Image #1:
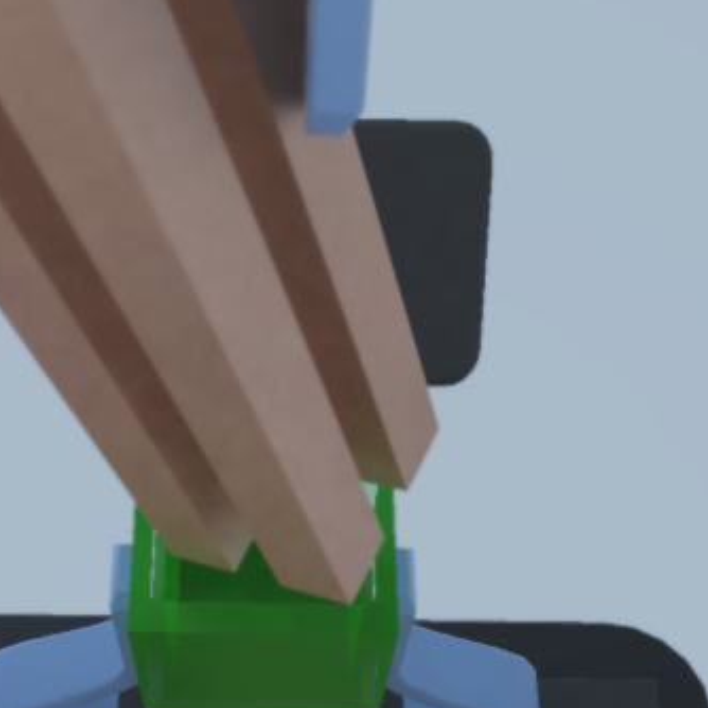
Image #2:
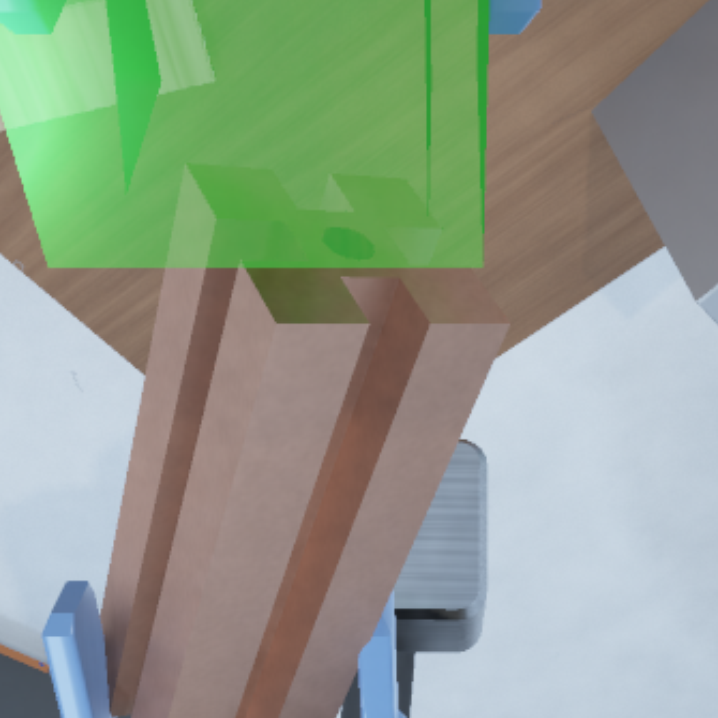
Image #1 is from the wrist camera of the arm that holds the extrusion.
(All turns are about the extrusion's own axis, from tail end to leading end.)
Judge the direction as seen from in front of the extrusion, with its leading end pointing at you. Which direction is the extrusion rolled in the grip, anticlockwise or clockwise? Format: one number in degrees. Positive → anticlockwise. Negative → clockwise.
27

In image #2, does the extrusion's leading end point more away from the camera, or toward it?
toward

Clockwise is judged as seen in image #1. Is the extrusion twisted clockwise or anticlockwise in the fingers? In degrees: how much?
clockwise, 27°
